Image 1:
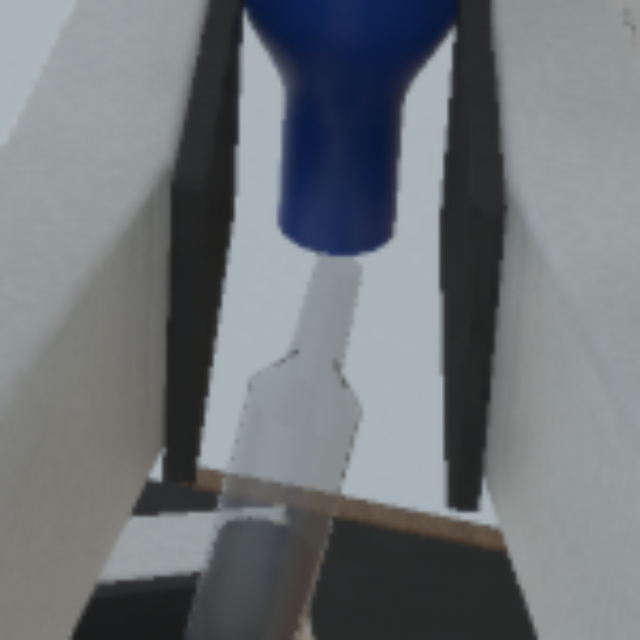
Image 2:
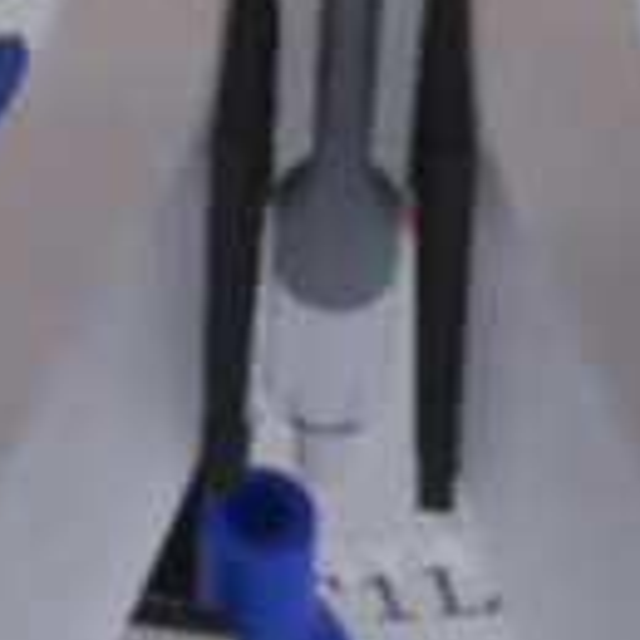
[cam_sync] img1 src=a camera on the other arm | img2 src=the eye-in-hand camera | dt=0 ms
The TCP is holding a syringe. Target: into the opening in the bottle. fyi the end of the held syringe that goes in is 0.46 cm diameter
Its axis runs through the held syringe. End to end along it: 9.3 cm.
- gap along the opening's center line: 5 mm
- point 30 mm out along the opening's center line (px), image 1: (315, 571)

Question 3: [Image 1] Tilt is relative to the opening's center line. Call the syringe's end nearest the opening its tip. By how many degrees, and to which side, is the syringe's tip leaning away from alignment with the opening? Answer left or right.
10 degrees, right
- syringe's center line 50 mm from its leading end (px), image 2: (348, 44)
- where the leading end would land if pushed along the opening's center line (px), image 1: (343, 203)
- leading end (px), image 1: (340, 263)
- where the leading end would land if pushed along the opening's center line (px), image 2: (318, 510)
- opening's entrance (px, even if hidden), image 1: (335, 230)
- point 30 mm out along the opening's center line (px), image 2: (263, 227)
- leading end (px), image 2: (320, 465)

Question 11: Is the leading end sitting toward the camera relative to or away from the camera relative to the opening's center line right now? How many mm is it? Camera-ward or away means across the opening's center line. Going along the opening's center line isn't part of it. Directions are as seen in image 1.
away, 5 mm

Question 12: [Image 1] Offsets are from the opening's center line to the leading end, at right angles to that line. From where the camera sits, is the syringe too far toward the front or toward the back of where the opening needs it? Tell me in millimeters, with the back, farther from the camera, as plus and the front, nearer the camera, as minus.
+5 mm
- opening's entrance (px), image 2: (258, 511)
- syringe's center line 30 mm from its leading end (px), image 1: (257, 578)
